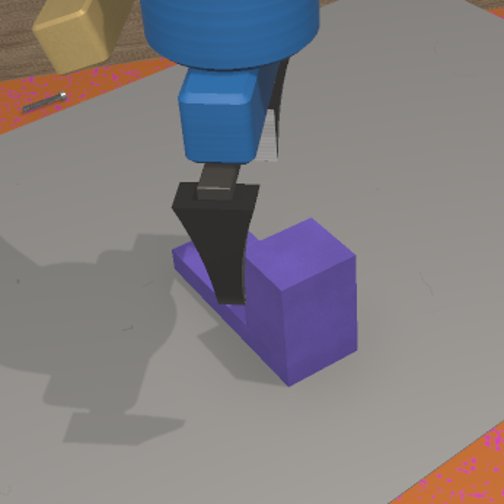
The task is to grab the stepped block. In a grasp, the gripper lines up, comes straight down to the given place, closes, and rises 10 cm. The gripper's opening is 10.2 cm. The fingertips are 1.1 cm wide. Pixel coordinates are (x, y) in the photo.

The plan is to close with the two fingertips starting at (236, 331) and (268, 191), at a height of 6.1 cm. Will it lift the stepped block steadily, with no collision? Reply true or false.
false
